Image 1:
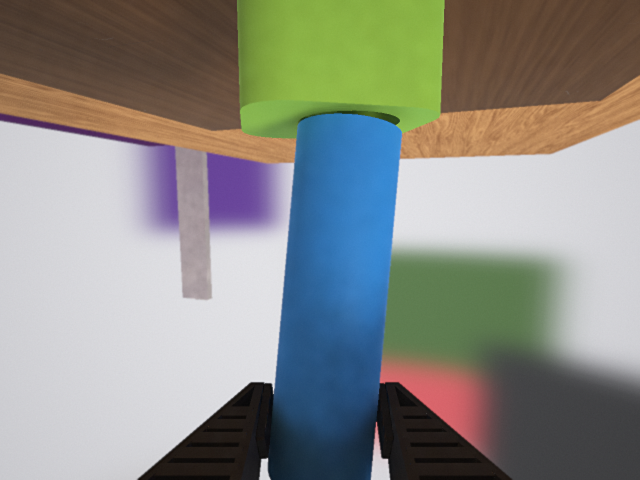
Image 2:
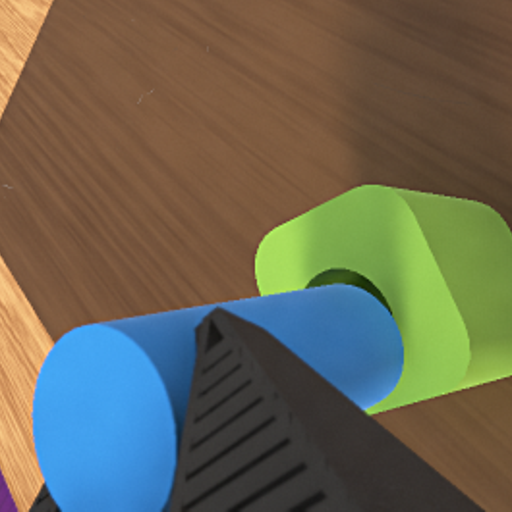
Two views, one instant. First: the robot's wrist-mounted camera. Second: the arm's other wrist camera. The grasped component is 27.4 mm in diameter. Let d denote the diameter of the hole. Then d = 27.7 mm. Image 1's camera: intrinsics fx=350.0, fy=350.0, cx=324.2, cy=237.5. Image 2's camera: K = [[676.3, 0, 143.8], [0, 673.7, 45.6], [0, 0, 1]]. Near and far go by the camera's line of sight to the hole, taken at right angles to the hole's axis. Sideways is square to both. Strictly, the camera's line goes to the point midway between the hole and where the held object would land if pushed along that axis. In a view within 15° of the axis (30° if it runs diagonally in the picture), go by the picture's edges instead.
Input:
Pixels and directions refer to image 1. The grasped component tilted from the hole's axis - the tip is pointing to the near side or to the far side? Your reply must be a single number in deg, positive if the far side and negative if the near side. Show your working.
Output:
Tip at (349, 132)
50 mm back along its center line: (332, 320)
If it were straight, that would be at (347, 315)
The difference has a component of 7.5 px to the near side
At about 1.26 px/mm, that's 7.5 / 1.26 = 6.0 mm
Its back end leans asin(6.0 / 50) = 7° that way, so its tip points to the far side
Answer: +7
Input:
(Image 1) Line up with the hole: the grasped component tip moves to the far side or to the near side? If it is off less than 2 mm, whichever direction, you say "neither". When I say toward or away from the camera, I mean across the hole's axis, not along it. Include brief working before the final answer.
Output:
Image 1: tip at (349, 132), hole at (348, 122)
Image 2: tip at (346, 343), hole at (343, 326)
Let g be the gap along the axis, d the offset away from image 1's camera, and s the offset to the right in image 1
s ≈ 0.2 mm
In image 1 it looks 2.4 mm out along the axis: 0.98 g + 0.2 d = 2.4
In image 2 it looks 3.9 mm across the axis (down is positive): -0.88 d + 0.47 s = 3.9
Solving: g = 3.3 mm, d = -4.3 mm
Answer: Far side
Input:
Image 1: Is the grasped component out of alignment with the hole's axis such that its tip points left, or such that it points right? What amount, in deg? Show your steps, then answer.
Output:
Tip at (349, 132)
50 mm back along its center line: (332, 320)
If it were straight, that would be at (347, 315)
The difference has a component of 14.8 px left
At about 3.67 px/mm, that's 14.8 / 3.67 = 4.0 mm
Its back end leans asin(4.0 / 50) = 5° that way, so its tip points right
Answer: Right, 5°
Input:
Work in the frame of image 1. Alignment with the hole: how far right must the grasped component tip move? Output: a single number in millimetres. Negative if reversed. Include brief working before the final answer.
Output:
Tip at (349, 132), hole at (348, 122)
Gap along the axis ≈ 3.3 mm
Pushed straight in, it lands at (349, 119)
Its miss has a component of 0.6 px right
Scale that way ≈ 3.72 px/mm
Offset = 0.6 / 3.72 = 0.2 mm
Answer: -0.2
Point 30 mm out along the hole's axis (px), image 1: (347, 231)
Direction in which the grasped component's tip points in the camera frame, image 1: [0.09, -1.00, 0.00]
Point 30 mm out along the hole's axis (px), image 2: (271, 333)
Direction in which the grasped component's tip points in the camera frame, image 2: [0.62, 0.20, 0.76]
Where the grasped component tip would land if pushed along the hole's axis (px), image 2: (353, 342)
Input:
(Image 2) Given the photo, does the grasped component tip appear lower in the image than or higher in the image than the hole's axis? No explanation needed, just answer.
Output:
Lower
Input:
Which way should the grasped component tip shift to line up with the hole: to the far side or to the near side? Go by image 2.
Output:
Far side
